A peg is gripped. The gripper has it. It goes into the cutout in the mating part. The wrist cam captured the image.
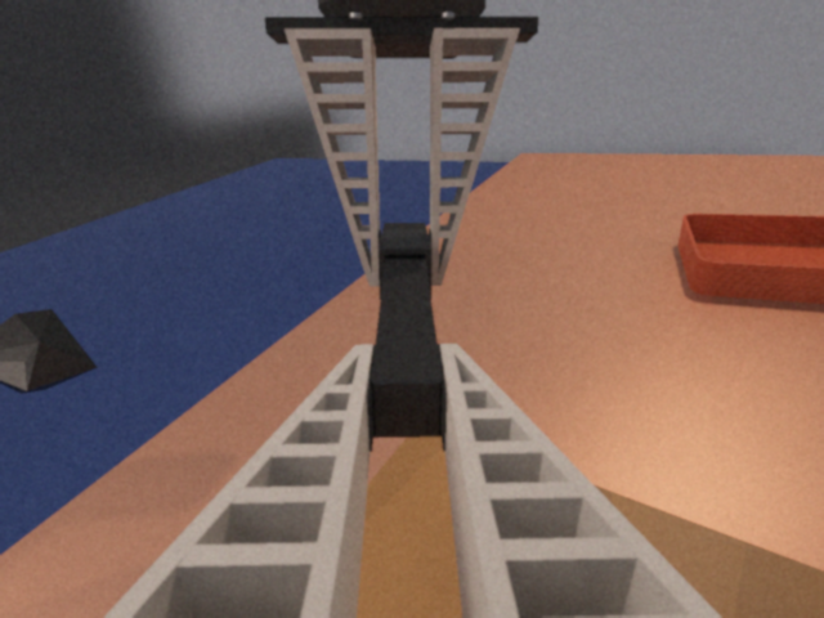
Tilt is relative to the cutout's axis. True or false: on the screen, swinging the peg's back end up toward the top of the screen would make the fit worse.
False

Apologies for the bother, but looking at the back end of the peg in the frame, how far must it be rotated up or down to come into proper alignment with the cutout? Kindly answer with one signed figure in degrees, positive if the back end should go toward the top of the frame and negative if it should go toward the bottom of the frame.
+4°

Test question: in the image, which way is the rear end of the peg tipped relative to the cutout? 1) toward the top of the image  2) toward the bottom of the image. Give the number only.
2
